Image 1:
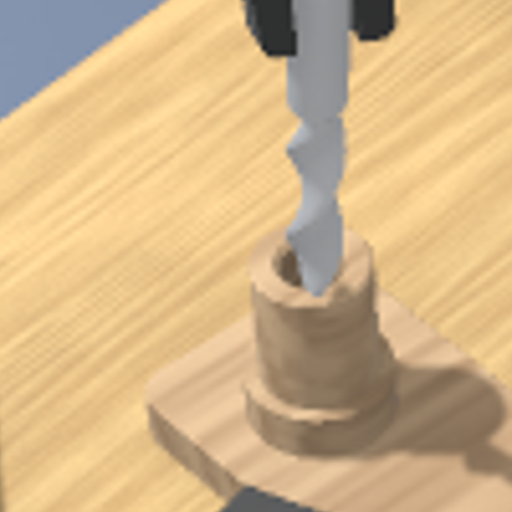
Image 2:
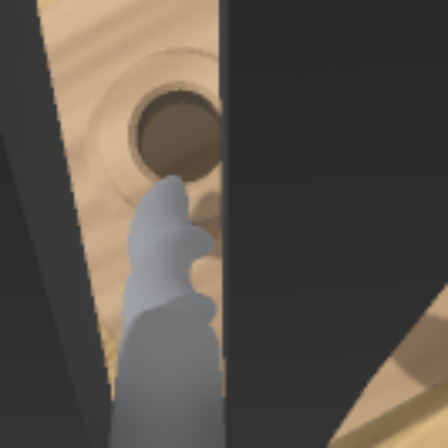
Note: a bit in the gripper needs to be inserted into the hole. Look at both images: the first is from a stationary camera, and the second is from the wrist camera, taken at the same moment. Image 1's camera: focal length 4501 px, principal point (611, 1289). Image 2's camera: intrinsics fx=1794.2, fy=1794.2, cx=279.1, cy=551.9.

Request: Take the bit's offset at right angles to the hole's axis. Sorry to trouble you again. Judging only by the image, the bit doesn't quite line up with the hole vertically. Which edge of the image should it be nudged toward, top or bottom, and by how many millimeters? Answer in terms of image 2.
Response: Top, 7 mm
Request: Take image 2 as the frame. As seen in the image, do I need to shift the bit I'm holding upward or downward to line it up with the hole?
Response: upward
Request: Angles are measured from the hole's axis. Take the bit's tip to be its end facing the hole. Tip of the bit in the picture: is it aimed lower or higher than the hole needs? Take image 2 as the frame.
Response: higher
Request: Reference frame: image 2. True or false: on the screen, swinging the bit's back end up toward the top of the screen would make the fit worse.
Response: False
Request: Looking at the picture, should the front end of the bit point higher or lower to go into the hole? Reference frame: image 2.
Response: lower
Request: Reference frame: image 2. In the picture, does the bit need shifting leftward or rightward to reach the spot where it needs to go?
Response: It needs shifting rightward.
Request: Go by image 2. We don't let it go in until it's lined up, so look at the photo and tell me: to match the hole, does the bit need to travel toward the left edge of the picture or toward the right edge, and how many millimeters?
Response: Toward the right edge, 1 mm
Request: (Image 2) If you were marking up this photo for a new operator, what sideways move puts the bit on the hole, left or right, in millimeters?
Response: Right, 1 mm
